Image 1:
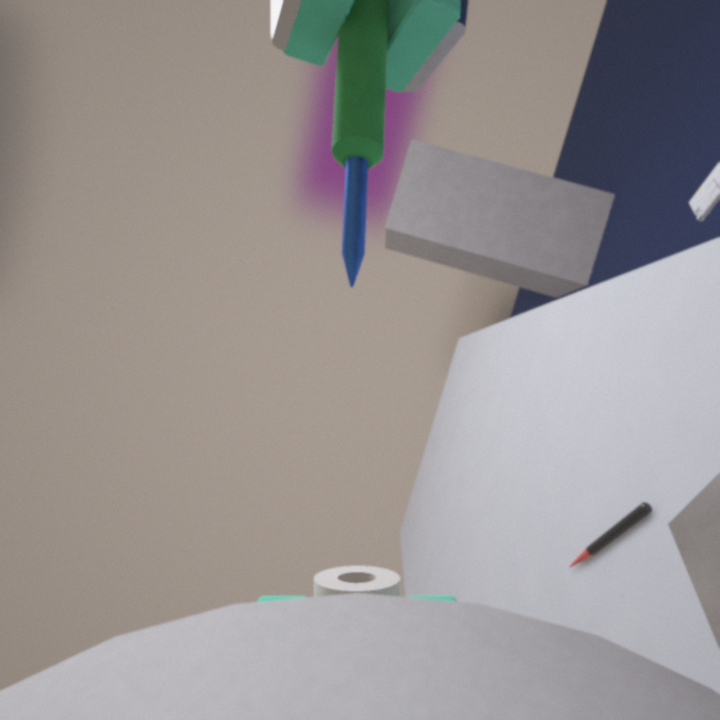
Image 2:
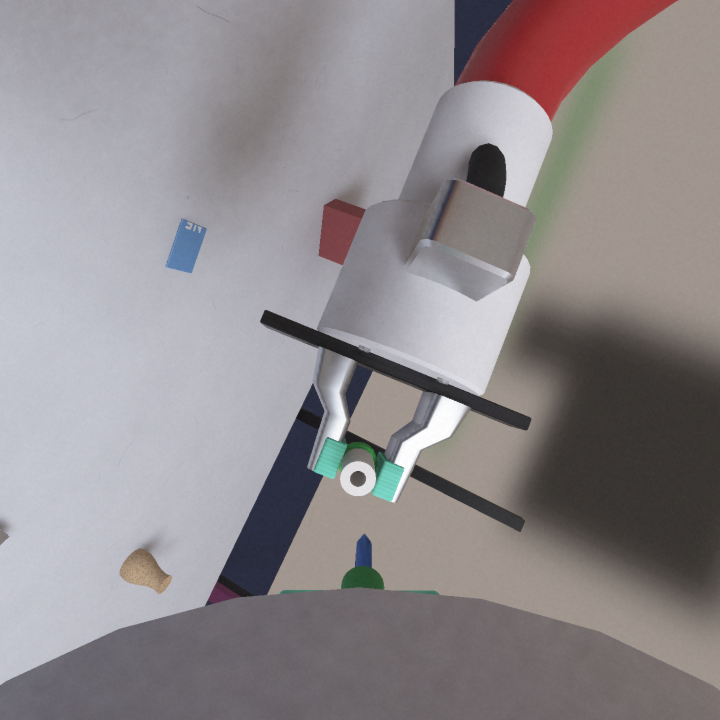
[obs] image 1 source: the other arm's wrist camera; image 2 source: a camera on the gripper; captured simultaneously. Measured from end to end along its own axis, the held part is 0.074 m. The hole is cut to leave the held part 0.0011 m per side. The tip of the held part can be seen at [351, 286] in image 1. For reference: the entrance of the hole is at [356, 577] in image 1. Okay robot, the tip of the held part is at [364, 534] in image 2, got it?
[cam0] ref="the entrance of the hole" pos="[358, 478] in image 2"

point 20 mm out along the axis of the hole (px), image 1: [356, 453]
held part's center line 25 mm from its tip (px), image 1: [357, 160]
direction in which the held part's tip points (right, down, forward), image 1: [-0.04, 0.98, -0.17]
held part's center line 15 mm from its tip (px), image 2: [363, 561]
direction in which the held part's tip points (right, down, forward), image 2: [0.02, -0.07, 1.00]
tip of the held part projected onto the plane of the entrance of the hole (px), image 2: [361, 475]
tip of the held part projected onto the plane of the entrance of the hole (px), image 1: [351, 581]
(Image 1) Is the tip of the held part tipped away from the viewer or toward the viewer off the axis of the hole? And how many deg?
1 degree away
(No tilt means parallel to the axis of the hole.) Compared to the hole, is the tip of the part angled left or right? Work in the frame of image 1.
Left.
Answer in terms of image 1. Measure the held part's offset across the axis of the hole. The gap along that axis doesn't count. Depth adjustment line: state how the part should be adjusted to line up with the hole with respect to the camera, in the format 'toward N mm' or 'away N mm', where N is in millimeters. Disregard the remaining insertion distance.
away 2.0 mm
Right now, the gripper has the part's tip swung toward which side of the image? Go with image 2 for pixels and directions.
Right
